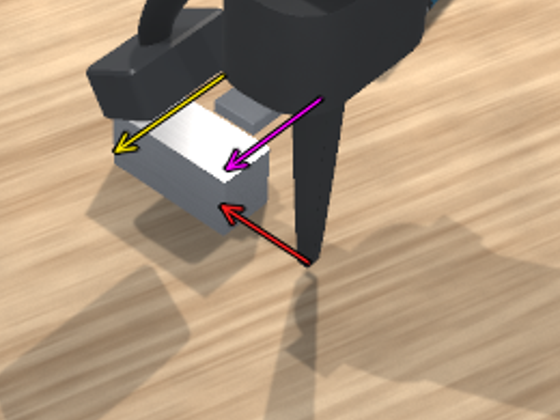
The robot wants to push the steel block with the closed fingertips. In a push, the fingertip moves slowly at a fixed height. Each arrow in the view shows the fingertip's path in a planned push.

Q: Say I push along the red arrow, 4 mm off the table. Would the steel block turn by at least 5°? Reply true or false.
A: false
